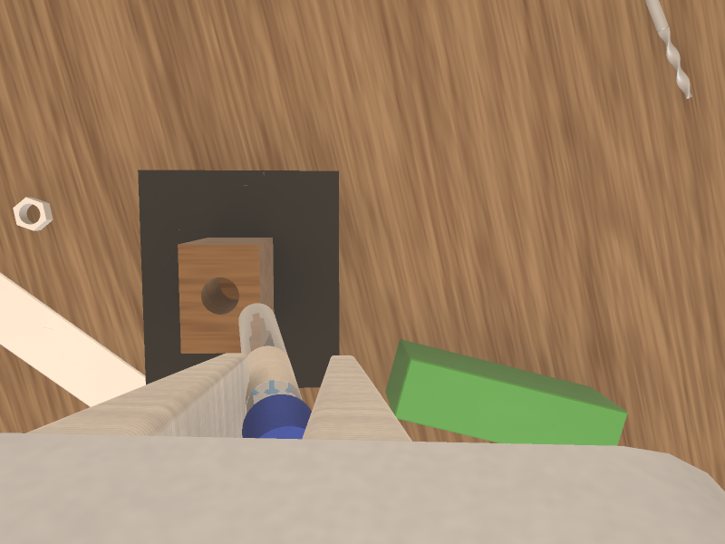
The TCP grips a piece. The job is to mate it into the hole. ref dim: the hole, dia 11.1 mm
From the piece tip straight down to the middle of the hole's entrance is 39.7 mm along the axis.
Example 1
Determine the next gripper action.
Swing the piece's back end 10° left and 5° up in the image, pivoting on its tip. Shift the piece 15.5 mm left. Then guide it straight in.

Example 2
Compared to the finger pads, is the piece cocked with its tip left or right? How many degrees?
13° left
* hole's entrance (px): (220, 295)
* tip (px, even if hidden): (257, 319)
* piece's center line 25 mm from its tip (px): (263, 353)
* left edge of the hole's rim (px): (201, 296)
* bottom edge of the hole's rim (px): (220, 314)
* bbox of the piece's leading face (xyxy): [240, 304, 273, 335]
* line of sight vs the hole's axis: 13°
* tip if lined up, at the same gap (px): (188, 320)
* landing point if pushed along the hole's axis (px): (273, 295)
